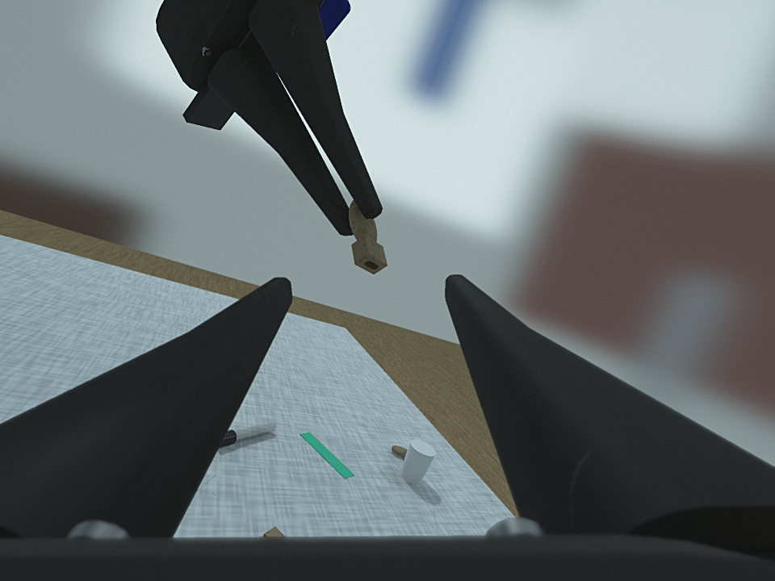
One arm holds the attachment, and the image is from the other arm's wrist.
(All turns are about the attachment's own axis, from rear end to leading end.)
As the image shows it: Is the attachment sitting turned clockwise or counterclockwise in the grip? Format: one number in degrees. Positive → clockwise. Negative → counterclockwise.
2

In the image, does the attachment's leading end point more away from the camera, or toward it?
Toward
